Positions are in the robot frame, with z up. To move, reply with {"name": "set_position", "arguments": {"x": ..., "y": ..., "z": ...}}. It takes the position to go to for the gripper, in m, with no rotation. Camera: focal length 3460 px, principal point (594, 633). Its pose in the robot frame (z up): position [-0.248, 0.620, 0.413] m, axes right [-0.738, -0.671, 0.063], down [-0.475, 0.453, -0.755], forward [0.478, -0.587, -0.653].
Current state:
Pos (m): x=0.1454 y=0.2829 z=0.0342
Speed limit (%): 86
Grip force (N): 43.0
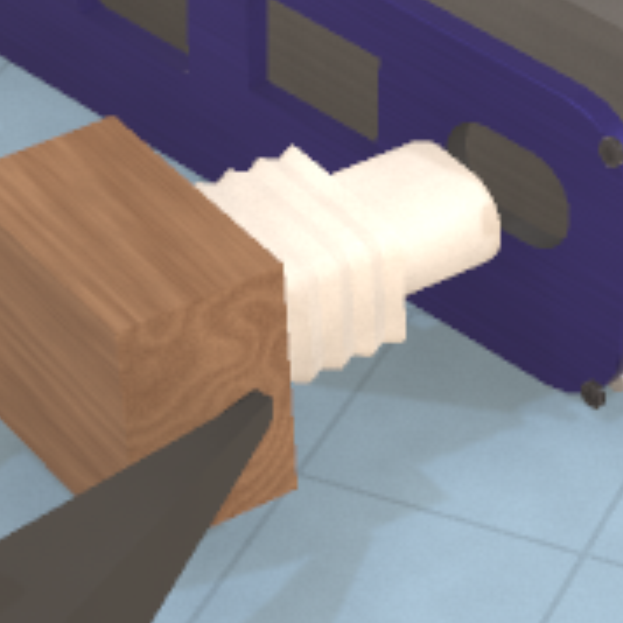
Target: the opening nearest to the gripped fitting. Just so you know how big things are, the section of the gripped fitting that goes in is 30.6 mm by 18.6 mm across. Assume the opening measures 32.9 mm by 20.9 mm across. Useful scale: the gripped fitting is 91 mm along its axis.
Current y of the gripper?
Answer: 0.2829
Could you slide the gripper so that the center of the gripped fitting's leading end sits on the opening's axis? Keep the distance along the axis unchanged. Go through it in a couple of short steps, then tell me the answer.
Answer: Now at x=0.1454 y=0.2829 z=0.0342
Move by x=-0.0055 y=0.0000 z=0.0020
x: 0.1454 - 0.0055 = 0.1399
y: 0.2829 + 0.0000 = 0.2829
z: 0.0342 + 0.0020 = 0.0362
Answer: {"name": "set_position", "arguments": {"x": 0.1399, "y": 0.2829, "z": 0.0362}}
